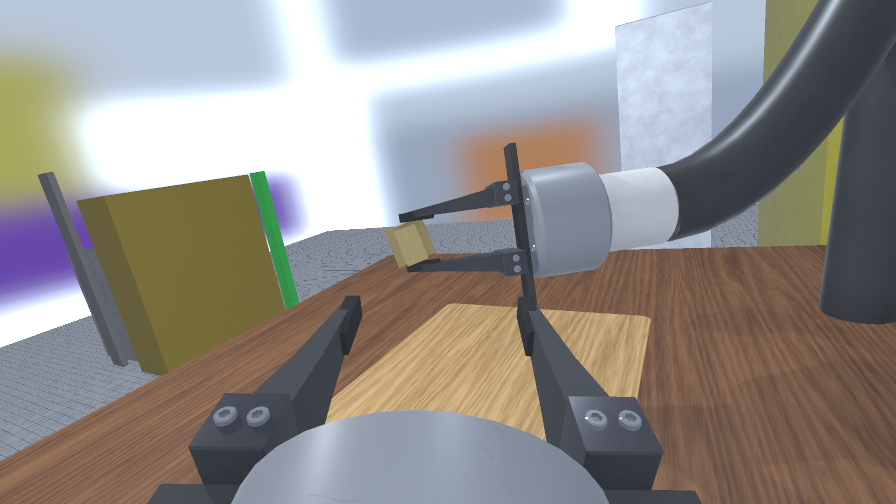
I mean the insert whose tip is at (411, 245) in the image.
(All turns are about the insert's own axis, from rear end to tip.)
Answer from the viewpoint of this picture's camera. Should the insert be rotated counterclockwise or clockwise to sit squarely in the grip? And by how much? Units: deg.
clockwise, 13.7°
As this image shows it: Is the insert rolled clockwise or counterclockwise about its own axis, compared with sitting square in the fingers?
counterclockwise
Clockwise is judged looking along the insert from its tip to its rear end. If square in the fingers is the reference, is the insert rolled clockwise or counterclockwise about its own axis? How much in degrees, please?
counterclockwise, 13.7°
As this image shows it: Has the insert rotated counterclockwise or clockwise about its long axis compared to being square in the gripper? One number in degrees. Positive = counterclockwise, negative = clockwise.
13.7
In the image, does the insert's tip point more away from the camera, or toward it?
toward
